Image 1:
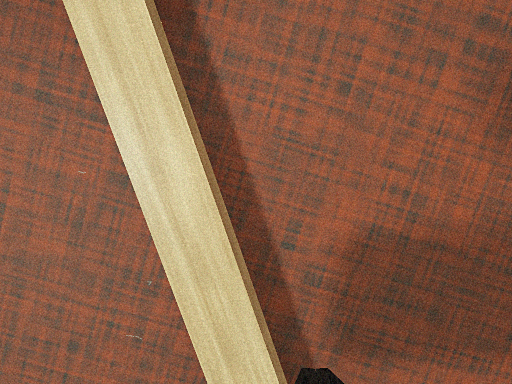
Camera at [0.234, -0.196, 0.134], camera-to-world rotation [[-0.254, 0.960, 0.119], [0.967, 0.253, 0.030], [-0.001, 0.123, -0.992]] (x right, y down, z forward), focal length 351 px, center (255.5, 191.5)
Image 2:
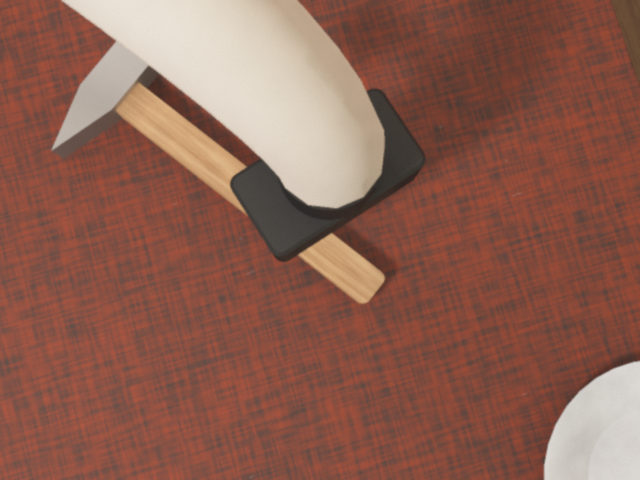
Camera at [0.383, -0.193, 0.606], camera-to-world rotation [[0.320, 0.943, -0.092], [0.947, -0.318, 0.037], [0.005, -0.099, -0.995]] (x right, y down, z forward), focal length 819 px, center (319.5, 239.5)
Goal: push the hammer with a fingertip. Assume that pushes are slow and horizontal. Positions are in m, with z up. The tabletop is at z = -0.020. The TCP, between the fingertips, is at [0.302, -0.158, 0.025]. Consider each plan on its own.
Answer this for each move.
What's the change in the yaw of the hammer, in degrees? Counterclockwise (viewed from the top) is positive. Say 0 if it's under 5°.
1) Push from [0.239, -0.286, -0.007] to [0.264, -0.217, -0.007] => 11
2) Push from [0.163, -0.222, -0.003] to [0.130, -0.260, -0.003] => 34
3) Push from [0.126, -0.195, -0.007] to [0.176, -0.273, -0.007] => 0
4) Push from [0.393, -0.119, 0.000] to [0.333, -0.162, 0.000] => 0
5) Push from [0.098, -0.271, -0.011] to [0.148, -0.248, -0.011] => -19
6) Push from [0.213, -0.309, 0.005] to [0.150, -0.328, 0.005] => -39
